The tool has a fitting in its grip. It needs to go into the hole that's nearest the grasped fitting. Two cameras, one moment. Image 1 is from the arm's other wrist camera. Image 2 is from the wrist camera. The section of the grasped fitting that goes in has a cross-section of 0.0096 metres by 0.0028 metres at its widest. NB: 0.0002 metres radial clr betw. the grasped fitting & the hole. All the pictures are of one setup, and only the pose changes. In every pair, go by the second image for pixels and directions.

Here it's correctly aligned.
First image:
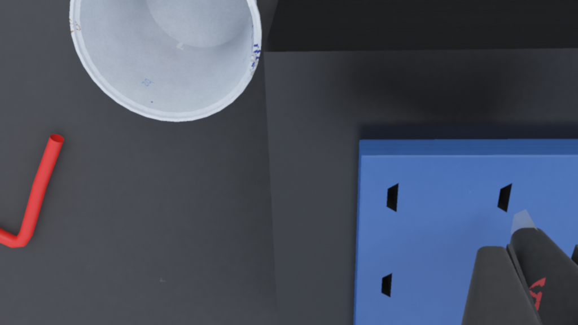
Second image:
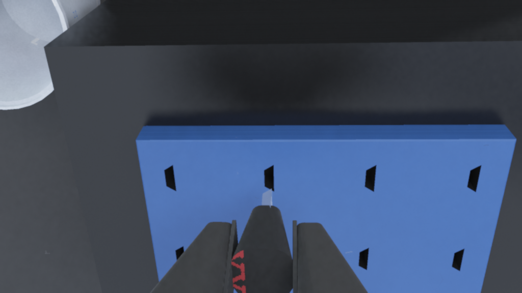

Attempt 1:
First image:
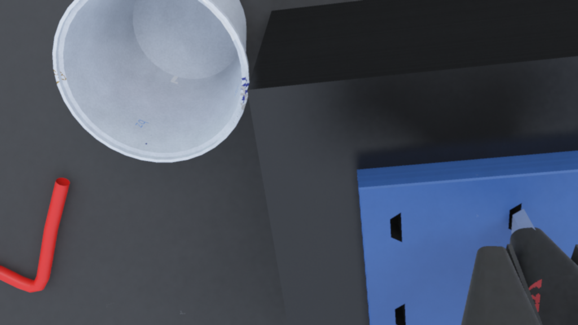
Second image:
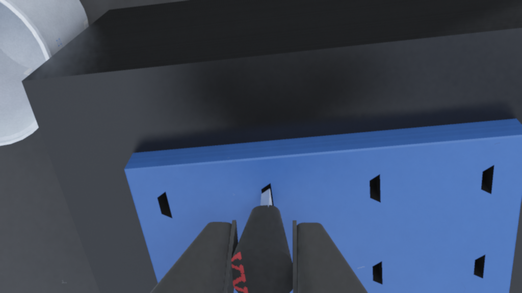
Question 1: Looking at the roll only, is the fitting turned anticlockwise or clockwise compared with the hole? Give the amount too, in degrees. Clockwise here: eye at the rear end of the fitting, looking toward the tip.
0°
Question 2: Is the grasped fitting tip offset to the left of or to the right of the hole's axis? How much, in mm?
0 mm
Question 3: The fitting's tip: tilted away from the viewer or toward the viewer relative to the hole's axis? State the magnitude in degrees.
0°
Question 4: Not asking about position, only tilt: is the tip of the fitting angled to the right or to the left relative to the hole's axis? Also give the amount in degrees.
0°
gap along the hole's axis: 2 mm

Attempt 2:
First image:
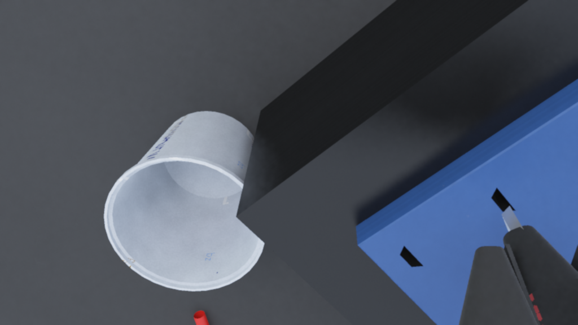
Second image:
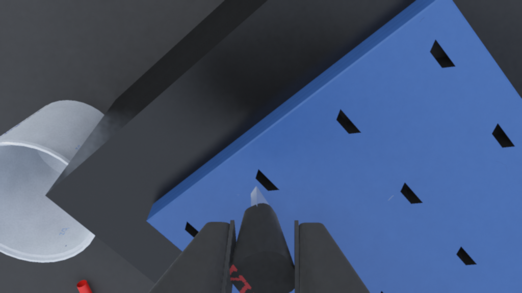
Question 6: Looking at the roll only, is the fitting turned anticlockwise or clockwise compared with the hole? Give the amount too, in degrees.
14° clockwise
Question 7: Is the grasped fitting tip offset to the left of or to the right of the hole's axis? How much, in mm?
1 mm left
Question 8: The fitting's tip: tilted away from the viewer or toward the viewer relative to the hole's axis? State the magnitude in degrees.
4° toward
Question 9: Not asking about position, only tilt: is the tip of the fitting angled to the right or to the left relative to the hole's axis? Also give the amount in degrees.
5° left
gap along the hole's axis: 11 mm

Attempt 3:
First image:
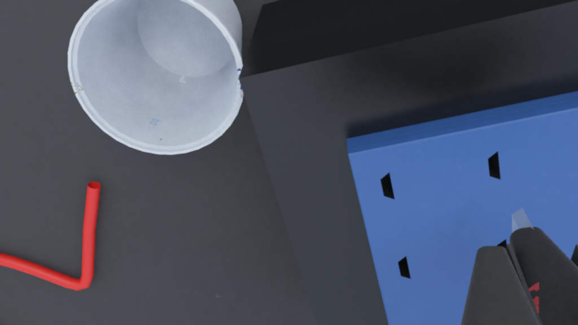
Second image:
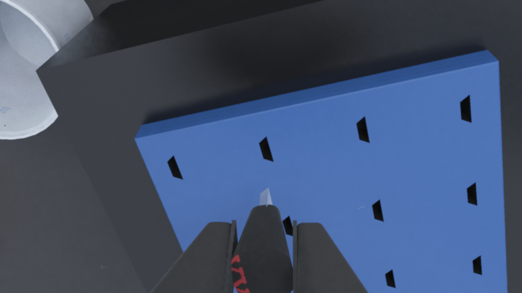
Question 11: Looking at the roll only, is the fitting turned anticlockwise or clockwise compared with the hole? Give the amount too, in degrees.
3° clockwise
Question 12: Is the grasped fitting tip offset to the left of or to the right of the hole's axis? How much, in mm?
1 mm right
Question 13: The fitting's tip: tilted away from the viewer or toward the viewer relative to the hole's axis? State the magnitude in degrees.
0°
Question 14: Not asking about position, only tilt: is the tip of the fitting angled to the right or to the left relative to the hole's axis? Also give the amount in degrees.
0°
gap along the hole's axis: 22 mm
